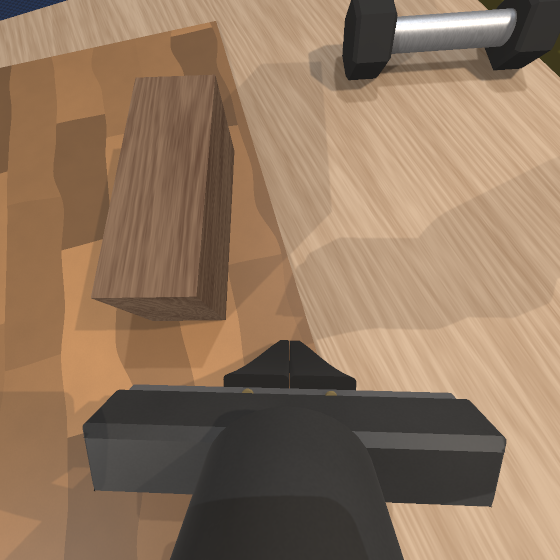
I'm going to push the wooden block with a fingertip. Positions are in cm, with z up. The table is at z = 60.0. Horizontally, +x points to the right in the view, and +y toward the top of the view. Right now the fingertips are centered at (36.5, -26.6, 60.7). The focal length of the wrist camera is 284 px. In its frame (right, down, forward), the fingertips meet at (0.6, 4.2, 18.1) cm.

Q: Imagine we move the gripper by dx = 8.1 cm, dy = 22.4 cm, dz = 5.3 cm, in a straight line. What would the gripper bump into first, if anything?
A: Nothing
